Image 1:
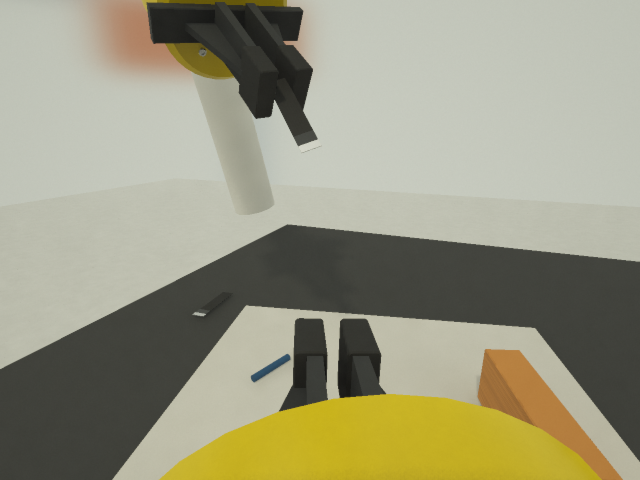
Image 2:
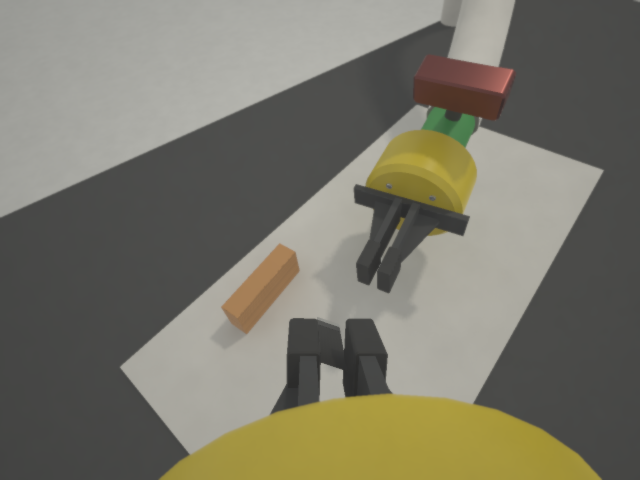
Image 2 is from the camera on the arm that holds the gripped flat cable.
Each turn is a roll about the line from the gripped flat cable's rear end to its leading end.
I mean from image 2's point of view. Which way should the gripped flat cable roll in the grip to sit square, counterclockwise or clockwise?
counterclockwise
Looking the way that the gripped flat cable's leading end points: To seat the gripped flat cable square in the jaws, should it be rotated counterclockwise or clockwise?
counterclockwise
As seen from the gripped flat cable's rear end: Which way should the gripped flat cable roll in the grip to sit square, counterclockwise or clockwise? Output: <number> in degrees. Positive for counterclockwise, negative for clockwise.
18
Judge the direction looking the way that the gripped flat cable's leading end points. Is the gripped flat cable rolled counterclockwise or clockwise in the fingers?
clockwise
